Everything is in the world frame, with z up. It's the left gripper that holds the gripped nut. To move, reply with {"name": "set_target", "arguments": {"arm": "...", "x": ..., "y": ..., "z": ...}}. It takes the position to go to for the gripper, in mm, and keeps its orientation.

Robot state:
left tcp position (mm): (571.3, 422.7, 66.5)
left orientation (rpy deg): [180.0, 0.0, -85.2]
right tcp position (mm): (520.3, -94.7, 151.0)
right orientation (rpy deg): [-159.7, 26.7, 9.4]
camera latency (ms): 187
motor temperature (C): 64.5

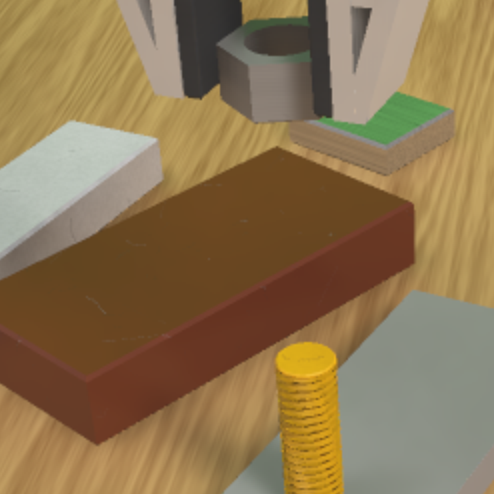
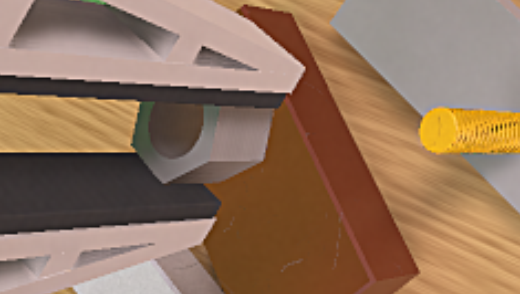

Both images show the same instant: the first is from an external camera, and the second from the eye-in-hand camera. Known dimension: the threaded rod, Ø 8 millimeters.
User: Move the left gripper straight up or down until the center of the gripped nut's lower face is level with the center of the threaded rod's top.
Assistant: {"name": "set_target", "arguments": {"arm": "left", "x": 571.3, "y": 422.7, "z": 31.6}}
